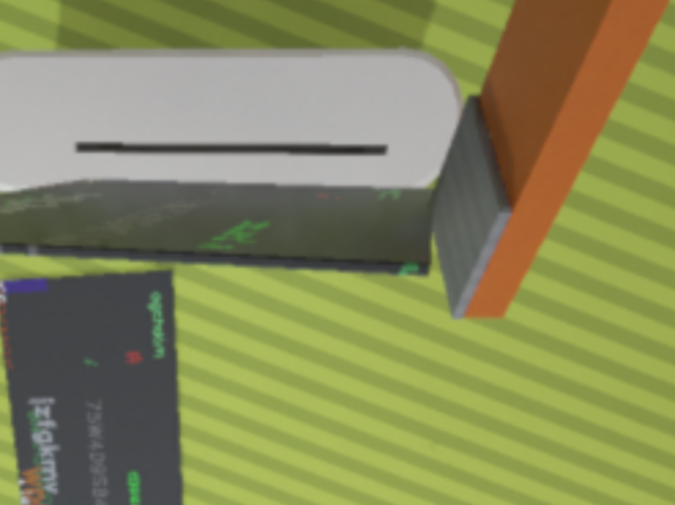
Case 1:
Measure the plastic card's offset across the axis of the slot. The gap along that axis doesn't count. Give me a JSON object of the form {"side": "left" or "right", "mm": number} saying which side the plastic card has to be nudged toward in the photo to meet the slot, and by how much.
{"side": "left", "mm": 4.2}
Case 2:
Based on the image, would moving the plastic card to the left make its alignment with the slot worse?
No
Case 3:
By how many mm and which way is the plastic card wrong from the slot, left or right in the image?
4.2 mm right
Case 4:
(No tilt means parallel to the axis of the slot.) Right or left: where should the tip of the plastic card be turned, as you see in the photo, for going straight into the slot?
left
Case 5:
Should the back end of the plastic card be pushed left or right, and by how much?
Right, 10.2°
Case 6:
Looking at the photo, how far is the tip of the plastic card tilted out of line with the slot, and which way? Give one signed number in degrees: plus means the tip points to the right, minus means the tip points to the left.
10.2°
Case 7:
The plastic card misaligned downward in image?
Yes
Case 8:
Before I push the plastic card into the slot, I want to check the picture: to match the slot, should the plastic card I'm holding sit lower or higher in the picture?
higher
